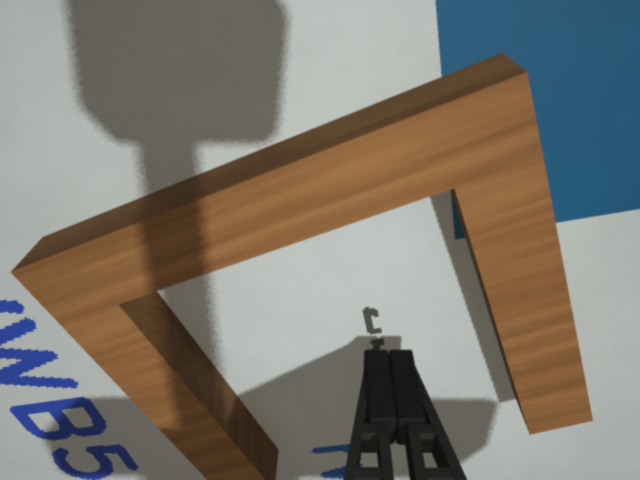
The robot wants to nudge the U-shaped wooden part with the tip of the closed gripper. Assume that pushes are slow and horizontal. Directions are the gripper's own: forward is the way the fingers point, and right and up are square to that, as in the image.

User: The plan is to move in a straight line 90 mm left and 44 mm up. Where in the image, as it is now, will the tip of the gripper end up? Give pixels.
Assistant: (54, 243)

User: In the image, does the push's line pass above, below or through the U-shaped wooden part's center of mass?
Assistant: Below it

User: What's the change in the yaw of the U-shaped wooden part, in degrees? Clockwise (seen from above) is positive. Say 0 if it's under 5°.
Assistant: 10

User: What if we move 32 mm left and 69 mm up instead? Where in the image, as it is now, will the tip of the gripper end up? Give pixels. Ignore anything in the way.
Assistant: (268, 154)

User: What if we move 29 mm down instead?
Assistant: (382, 421)

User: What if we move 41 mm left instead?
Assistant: (256, 361)

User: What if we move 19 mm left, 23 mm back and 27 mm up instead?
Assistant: (324, 356)

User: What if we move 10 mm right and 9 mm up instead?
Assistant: (421, 339)
